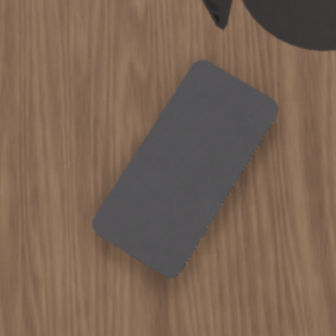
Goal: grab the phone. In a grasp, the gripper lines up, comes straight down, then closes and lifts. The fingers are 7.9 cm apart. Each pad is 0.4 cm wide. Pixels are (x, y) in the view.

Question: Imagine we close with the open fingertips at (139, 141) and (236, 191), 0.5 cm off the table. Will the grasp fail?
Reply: No
